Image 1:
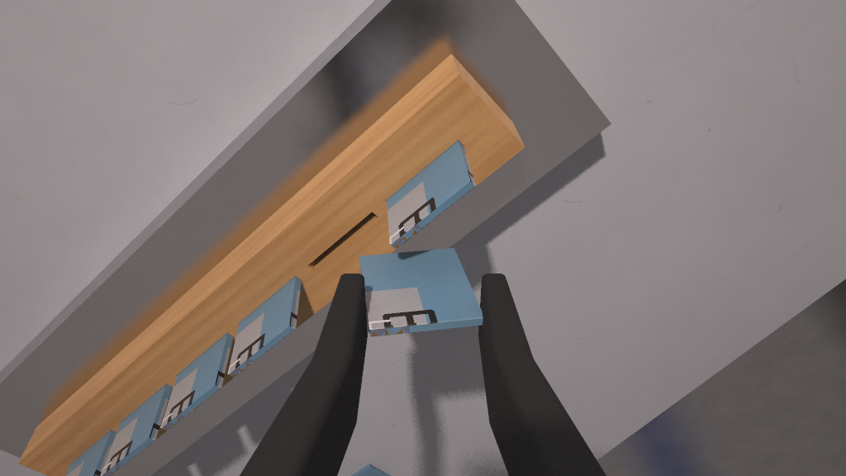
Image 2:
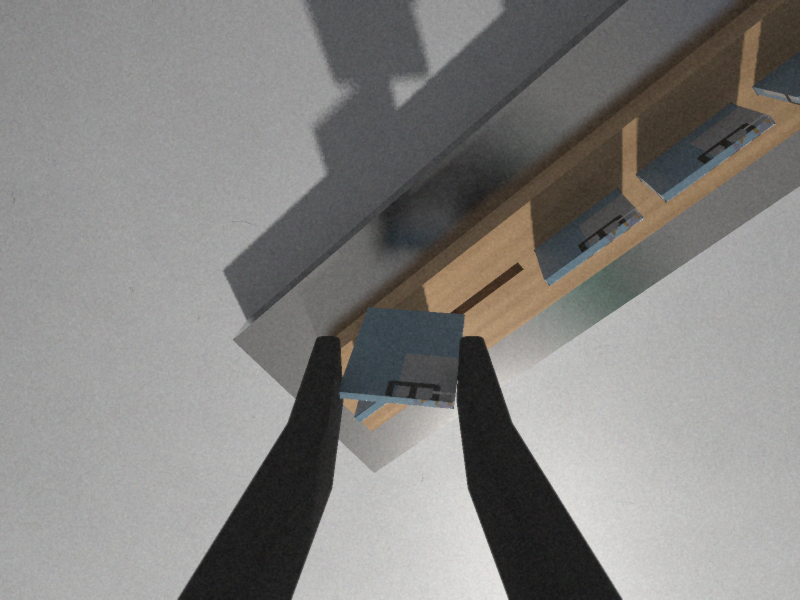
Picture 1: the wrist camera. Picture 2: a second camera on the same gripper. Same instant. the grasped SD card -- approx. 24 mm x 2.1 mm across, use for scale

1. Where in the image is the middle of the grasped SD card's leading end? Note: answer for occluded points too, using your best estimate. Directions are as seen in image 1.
(407, 255)
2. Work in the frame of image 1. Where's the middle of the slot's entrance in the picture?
(342, 242)
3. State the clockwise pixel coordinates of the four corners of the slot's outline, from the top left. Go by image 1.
(307, 265), (372, 211), (378, 217), (314, 270)
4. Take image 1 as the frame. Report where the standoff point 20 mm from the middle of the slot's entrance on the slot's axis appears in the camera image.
(340, 290)
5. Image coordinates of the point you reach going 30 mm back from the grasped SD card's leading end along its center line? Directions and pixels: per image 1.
(426, 322)
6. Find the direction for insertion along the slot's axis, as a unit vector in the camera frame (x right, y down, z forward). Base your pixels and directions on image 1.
[-0.09, -0.57, 0.81]
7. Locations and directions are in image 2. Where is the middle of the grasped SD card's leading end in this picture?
(416, 313)
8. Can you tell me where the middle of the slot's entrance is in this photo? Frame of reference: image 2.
(482, 294)
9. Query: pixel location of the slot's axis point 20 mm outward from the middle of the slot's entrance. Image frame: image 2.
(485, 329)
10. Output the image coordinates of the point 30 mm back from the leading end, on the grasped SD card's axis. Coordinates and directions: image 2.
(396, 393)
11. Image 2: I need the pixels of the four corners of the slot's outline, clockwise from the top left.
(443, 317), (517, 262), (523, 269), (449, 324)
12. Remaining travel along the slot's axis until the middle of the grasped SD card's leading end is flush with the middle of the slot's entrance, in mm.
9.6 mm
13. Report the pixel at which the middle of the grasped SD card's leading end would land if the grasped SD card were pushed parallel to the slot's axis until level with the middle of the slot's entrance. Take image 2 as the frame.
(418, 298)
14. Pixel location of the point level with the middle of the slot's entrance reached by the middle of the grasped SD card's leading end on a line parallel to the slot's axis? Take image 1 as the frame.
(404, 233)
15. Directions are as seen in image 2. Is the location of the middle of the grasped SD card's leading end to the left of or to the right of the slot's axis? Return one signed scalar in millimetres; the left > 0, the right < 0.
16.6
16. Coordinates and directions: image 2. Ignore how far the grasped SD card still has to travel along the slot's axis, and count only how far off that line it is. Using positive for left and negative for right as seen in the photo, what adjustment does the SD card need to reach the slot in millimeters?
-16.6 mm
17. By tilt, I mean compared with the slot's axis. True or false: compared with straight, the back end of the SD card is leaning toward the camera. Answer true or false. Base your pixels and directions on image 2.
false
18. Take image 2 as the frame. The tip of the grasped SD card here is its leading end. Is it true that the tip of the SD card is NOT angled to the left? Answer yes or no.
yes
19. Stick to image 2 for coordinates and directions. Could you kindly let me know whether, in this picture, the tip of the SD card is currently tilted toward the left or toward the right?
The tip is tilted toward the right.
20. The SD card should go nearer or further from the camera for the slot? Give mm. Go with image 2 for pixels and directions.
Nearer, 1.7 mm.
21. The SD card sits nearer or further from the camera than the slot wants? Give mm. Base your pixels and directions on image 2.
Further, 1.7 mm.
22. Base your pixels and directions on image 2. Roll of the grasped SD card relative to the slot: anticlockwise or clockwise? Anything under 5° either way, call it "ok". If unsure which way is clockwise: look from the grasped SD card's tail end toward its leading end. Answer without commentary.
Clockwise
